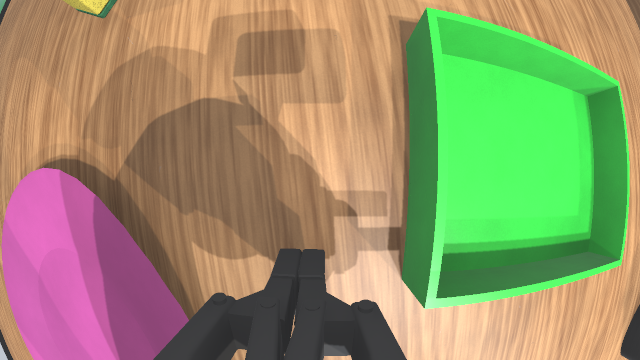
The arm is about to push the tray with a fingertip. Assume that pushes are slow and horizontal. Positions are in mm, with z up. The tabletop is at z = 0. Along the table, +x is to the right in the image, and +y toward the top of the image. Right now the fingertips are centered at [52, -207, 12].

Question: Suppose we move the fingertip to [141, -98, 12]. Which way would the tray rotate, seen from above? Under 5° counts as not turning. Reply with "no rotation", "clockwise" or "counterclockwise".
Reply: clockwise

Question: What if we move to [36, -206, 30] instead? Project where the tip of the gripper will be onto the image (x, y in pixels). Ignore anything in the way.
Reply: [254, 278]

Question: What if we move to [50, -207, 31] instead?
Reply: [291, 284]

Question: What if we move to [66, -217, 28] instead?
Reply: [336, 306]

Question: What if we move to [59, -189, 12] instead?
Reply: [319, 227]
